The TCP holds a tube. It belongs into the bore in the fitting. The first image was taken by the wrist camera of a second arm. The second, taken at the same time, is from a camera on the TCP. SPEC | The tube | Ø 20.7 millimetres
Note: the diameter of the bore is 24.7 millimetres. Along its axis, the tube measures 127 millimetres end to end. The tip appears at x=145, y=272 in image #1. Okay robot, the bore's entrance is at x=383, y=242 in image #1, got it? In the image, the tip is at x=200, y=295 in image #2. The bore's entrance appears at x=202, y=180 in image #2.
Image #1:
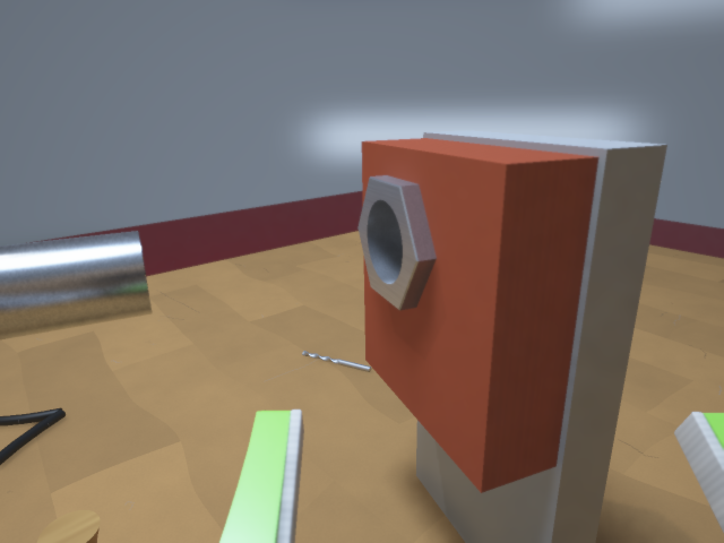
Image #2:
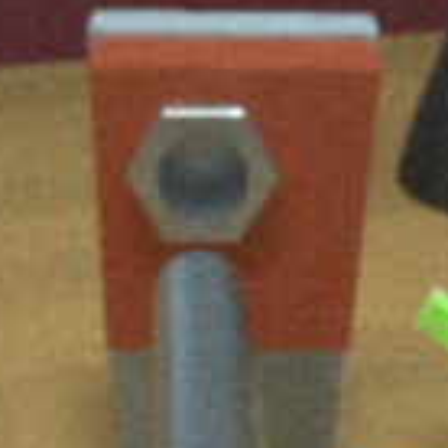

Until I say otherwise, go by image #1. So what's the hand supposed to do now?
Tilt the tube's back end 2 degrees away from the camera, pivoting on its tip. Then push it straight in.
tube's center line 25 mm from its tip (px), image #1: x=26, y=289
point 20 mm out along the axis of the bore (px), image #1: x=318, y=250
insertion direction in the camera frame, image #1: [0.93, -0.14, 0.35]
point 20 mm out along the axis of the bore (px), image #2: x=201, y=211
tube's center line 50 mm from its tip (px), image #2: x=208, y=420
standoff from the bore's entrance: 64.7 mm
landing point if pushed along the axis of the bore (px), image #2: x=202, y=179
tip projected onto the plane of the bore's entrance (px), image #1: x=383, y=241

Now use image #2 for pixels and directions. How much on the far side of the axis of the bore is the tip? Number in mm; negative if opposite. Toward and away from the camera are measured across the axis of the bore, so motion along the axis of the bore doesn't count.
-0.2
